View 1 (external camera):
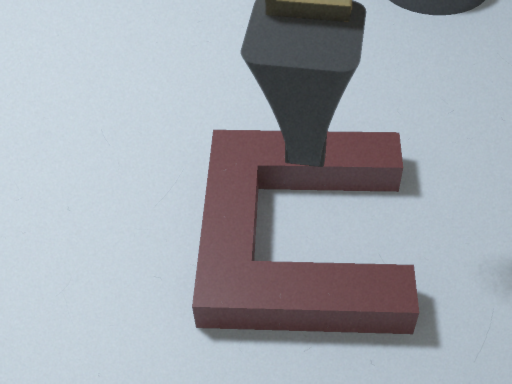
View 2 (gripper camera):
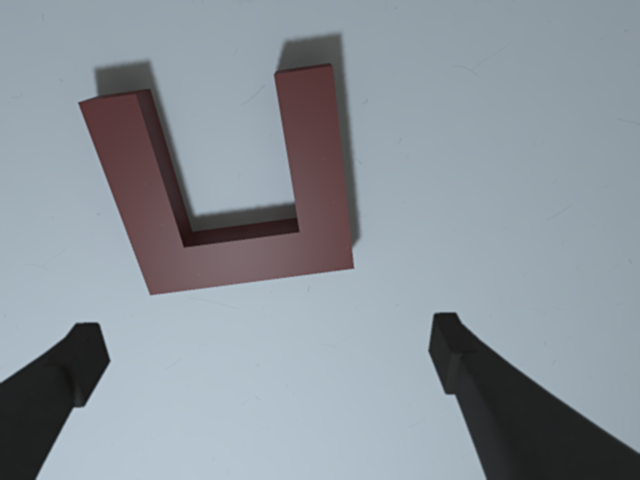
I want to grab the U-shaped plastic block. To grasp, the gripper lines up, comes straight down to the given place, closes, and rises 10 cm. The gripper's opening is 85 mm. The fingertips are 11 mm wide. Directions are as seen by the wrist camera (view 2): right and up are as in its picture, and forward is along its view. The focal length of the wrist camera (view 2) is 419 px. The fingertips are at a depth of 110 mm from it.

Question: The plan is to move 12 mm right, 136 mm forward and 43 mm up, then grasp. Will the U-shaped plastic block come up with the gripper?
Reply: Yes

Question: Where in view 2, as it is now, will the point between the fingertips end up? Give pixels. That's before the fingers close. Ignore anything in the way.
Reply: (318, 210)
